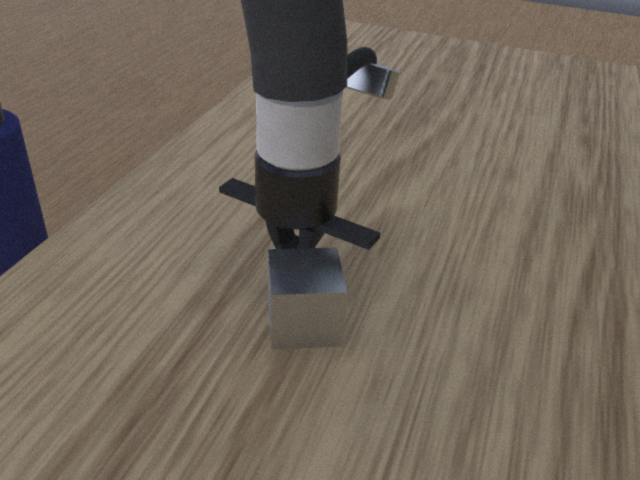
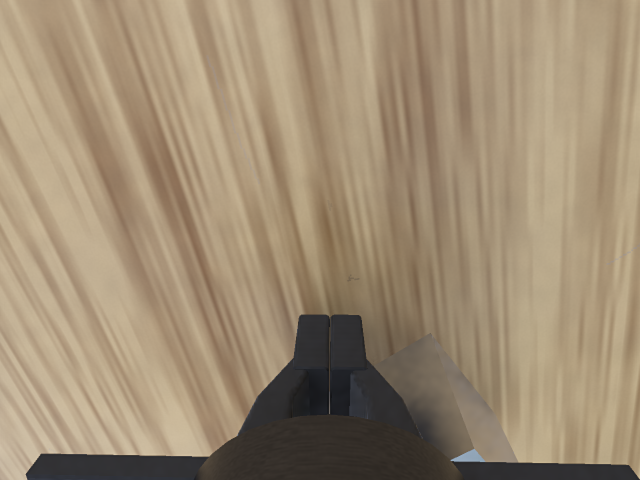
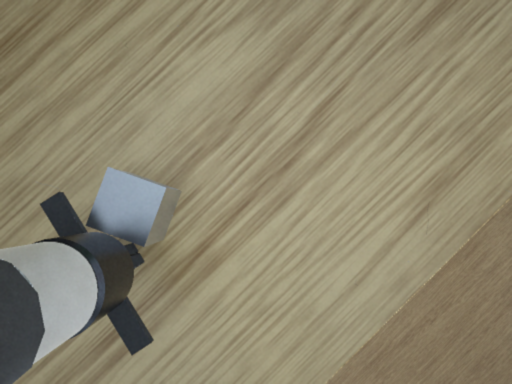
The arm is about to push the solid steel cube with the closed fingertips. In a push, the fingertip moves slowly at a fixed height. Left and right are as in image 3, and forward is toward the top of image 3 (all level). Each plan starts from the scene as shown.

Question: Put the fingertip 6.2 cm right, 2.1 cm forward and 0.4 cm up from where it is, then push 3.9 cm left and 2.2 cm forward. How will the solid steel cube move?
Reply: It slides along with almost no turn.

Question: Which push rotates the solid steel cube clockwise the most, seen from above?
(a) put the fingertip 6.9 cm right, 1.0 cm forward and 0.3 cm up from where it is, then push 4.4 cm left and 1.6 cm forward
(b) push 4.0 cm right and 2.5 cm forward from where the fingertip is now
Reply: (a)

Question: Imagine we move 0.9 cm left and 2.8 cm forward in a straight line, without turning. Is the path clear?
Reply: No

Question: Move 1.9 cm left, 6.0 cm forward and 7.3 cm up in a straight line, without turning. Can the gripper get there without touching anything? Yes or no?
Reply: No

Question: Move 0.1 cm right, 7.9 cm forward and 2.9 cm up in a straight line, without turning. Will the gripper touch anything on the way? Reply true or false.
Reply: true
